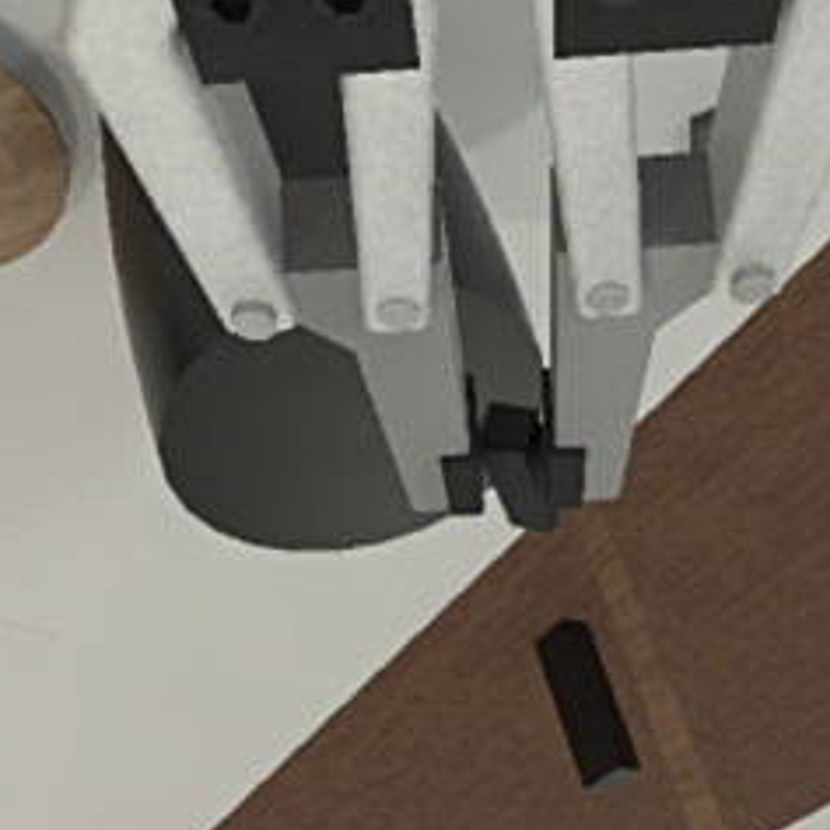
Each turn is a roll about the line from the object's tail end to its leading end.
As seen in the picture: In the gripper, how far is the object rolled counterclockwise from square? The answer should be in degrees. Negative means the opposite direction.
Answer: -20
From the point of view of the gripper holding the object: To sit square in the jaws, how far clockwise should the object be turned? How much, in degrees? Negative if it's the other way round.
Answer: -20
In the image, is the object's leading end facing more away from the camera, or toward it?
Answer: Away
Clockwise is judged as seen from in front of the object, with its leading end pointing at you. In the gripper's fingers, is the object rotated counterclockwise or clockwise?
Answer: Counterclockwise
